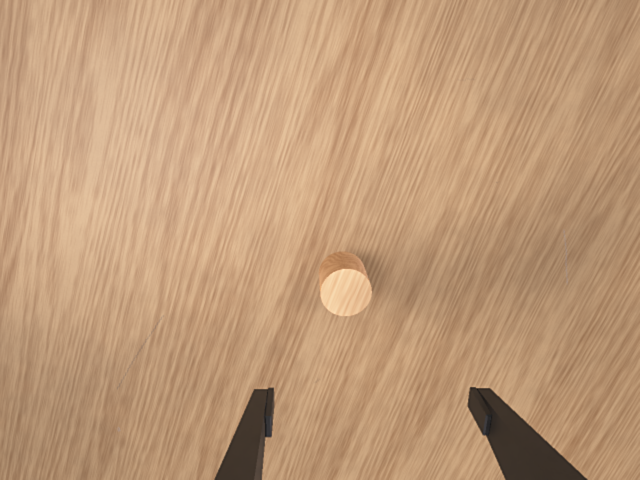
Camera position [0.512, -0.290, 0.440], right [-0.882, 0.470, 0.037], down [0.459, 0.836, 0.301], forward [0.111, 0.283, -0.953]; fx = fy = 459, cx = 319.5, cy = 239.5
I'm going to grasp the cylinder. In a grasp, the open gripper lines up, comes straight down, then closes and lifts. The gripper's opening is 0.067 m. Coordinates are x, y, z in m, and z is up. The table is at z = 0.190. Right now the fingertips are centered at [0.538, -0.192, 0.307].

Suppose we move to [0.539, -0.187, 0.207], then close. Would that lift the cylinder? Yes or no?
Yes

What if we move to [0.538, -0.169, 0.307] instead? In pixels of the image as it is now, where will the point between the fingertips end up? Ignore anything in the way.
[400, 443]

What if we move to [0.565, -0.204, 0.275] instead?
[289, 355]

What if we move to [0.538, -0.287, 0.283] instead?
[237, 142]

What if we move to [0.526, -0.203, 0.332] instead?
[409, 407]
